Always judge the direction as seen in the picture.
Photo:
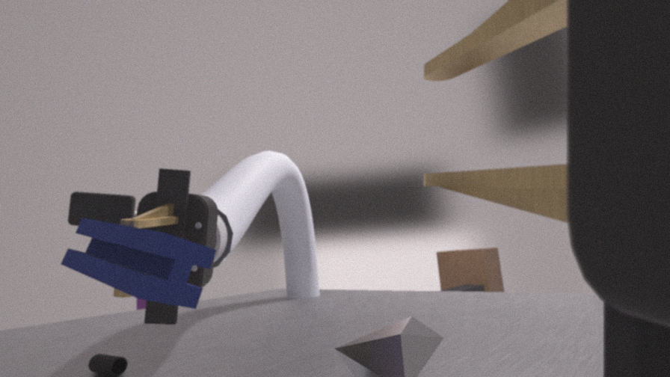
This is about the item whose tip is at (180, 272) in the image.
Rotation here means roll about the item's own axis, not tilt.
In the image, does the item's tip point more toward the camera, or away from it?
toward

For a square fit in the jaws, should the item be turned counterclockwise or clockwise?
counterclockwise
